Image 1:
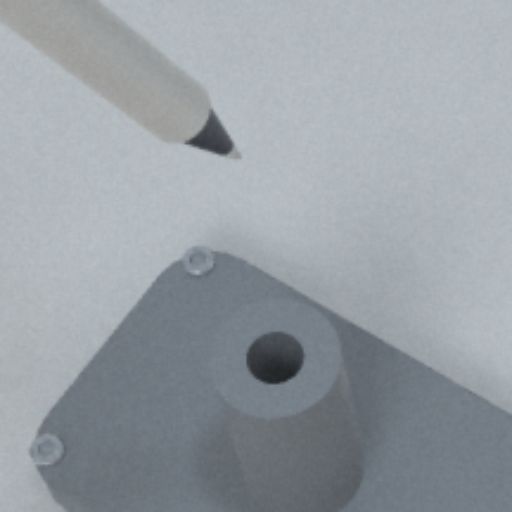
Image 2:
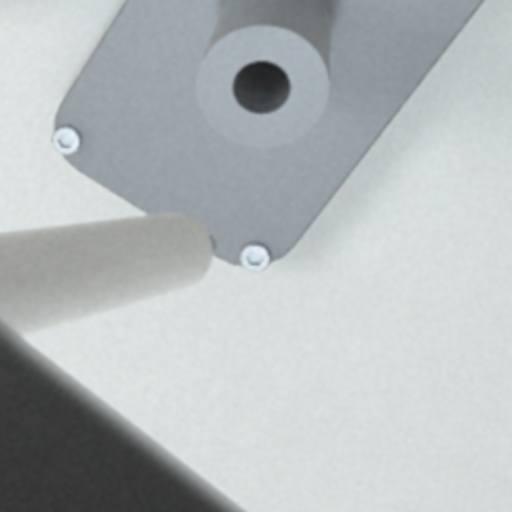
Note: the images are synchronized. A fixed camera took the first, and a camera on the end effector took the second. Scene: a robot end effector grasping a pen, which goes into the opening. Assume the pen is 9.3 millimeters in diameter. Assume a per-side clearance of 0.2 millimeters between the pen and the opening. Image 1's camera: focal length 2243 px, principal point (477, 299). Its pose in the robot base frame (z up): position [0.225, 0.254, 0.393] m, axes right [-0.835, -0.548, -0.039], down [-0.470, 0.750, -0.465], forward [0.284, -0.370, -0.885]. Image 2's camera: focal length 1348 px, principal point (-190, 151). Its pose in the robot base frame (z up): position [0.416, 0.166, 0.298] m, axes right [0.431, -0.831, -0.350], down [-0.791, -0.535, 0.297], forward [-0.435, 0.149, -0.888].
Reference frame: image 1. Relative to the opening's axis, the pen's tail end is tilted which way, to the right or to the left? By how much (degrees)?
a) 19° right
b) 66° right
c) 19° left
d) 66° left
c

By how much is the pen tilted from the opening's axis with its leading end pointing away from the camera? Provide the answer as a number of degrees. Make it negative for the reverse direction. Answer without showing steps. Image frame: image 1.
+6

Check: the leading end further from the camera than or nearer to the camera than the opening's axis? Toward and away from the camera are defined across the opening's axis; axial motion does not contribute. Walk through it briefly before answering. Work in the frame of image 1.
Image 1: leading end at (238, 157), opening at (275, 357)
Image 2: leading end at (214, 242), opening at (261, 87)
Let g be the gap along the axis, d the offset away from image 1's camera, and s the offset to the right in image 1
s ≈ 2.4 mm
In image 1 it looks 28.5 mm out along the axis: 0.46 g + 0.89 d - 0.01 s = 28.5
In image 2 it looks 21.1 mm out along the axis: 0.26 g - 0.43 d + 0.87 s = 21.1
Solving: g = 68.0 mm, d = -3.1 mm
So: nearer
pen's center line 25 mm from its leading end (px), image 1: (156, 93)
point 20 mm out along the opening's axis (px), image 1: (260, 302)
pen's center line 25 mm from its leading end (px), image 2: (157, 254)
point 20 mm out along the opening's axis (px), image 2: (254, 118)
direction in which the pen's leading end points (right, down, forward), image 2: [0.52, 0.00, 0.85]
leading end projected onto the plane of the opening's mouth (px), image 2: (247, 104)
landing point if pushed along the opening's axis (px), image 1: (293, 370)
